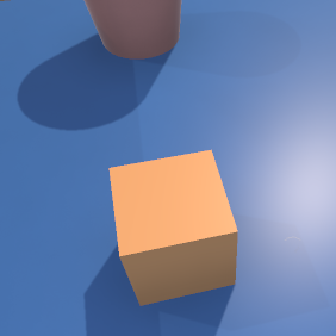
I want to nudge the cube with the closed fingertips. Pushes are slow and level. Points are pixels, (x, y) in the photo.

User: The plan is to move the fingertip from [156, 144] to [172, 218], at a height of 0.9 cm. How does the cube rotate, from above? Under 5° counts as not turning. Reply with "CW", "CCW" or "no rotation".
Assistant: no rotation
